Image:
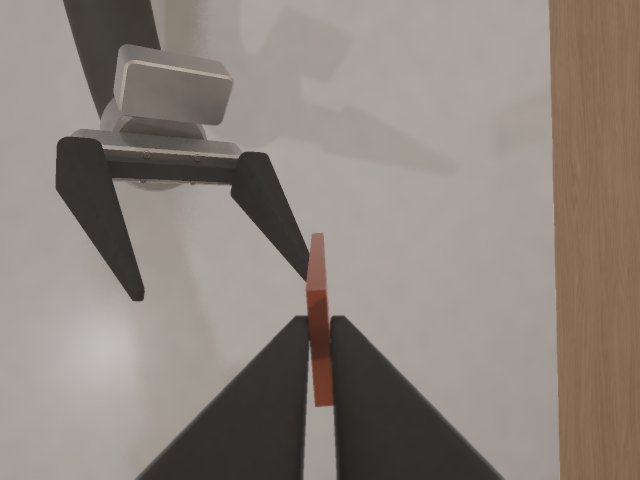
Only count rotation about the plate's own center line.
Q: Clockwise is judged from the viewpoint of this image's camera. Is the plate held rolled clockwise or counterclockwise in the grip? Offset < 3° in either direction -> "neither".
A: Counterclockwise
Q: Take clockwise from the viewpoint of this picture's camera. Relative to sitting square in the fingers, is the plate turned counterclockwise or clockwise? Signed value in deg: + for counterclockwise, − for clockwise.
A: 4
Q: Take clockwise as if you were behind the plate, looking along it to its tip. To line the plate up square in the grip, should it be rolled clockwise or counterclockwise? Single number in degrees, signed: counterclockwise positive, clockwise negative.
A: -4
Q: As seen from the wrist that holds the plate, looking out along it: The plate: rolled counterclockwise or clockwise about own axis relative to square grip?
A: Counterclockwise
